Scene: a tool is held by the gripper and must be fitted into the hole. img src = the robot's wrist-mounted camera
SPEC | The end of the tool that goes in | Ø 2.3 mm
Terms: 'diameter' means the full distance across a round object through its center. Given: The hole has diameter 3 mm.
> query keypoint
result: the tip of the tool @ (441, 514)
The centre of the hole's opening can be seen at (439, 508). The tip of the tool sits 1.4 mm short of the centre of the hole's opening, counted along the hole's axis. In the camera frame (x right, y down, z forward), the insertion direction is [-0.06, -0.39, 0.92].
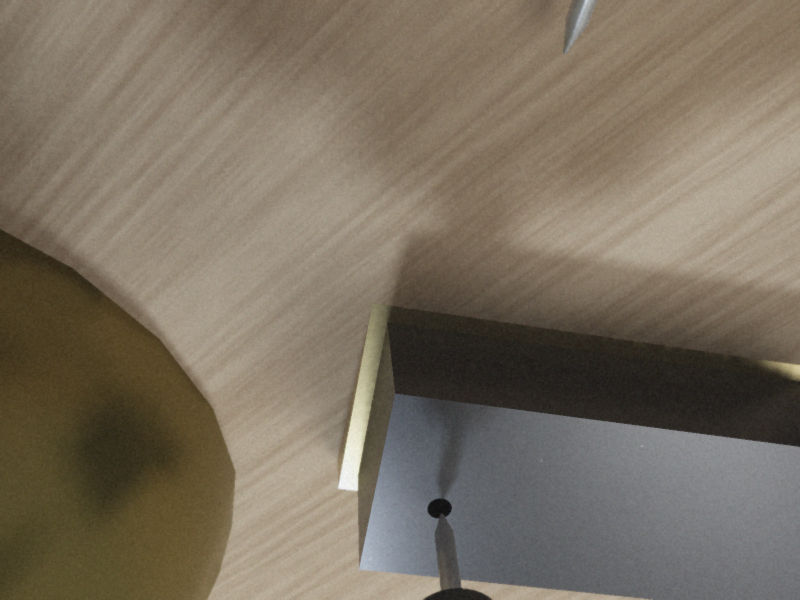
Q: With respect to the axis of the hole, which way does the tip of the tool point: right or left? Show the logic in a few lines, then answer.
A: Tip at (441, 514)
10 mm back along its center line: (449, 575)
If it were straight, that would be at (451, 573)
The difference has a component of 2.7 px left
At about 9.22 px/mm, that's 2.7 / 9.22 = 0.3 mm
Its tail end leans asin(0.3 / 10) = 2° that way, so its tip points right
=> Right
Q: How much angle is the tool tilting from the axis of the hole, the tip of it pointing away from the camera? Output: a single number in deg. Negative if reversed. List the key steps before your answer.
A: If it were straight, the tool would be seen about 38° from end-on
It's seen about 40° from end-on
Its tail end leans 40 - 38 = 2° farther from the camera, so its tip points closer to the camera
=> -2
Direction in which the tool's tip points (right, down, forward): [-0.04, -0.42, 0.91]
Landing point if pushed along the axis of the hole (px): (440, 507)
